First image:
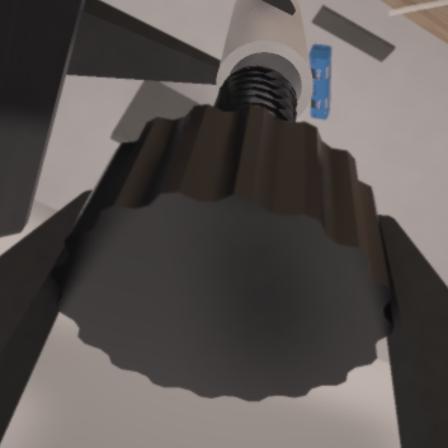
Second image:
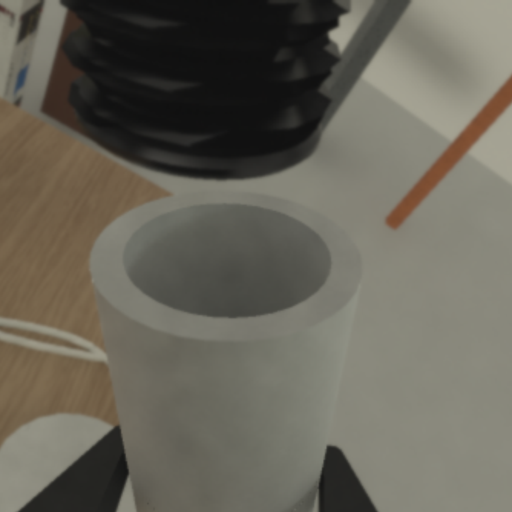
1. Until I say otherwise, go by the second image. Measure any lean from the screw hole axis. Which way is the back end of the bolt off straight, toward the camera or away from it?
Toward the camera, by 2°.
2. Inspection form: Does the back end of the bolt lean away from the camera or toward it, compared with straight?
The back end leans 2° toward the camera.
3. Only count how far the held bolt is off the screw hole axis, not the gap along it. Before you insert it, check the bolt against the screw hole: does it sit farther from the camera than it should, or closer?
Closer
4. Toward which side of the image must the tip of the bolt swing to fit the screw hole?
Right
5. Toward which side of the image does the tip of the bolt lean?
Left
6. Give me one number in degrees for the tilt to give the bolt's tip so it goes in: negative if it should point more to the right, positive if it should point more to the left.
-4°
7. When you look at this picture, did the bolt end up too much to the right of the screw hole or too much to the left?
left
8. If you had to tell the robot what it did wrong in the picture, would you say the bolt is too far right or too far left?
I'd say it's too far left.
